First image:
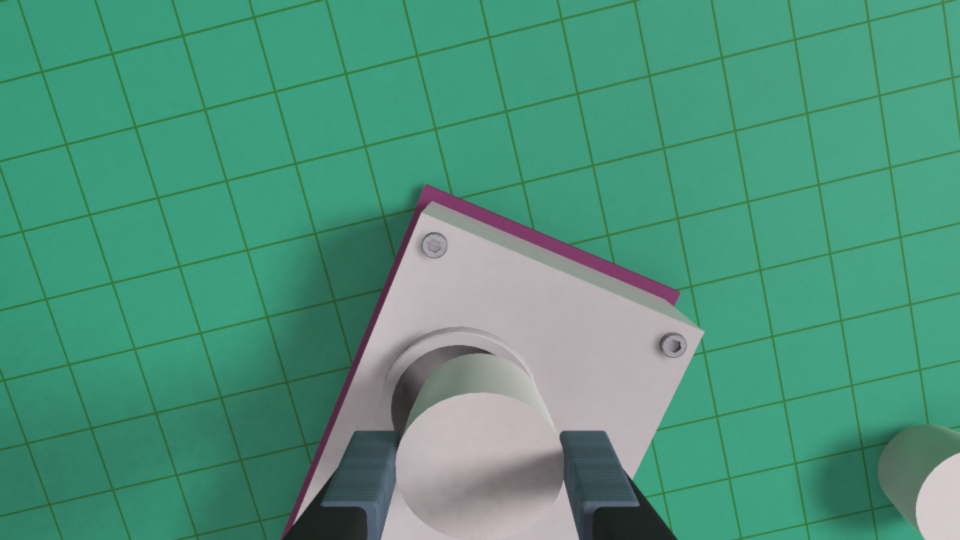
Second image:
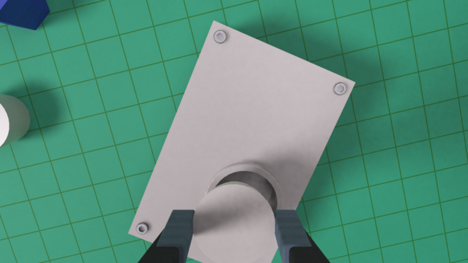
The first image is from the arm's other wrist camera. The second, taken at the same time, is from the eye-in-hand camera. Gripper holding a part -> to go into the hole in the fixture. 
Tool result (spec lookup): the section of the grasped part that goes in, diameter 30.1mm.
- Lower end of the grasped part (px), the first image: [478, 410]
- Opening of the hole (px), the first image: [459, 411]
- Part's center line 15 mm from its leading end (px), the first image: [479, 446]
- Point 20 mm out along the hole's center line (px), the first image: [456, 447]
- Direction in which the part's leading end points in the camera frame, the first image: [-0.01, -0.29, 0.96]
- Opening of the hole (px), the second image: [244, 203]
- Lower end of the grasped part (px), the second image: [234, 211]
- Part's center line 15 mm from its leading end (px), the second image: [234, 220]
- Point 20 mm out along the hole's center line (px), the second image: [245, 220]
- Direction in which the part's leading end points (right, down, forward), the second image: [0.01, -0.01, 1.00]
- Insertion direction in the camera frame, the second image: [0.00, -0.14, 0.99]
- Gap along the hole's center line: 4.9 mm
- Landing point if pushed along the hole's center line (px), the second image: [234, 207]
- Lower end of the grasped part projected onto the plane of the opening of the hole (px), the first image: [478, 402]
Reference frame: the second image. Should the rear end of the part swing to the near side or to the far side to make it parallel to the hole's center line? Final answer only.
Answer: Far side
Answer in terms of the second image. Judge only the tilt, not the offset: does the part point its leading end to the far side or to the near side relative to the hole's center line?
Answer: Far side
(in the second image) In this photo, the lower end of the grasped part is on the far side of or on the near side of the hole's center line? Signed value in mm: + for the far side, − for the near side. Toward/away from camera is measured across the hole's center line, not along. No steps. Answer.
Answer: 1.8
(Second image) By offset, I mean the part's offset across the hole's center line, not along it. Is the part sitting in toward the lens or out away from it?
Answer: out
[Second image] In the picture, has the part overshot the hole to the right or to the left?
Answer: It has overshot to the left.
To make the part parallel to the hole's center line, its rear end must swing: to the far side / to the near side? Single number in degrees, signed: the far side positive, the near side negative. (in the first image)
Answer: -8
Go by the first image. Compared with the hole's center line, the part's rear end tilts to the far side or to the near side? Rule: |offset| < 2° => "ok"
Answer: Far side
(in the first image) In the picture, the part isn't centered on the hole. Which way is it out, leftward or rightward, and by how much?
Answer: Rightward, 4.3 mm
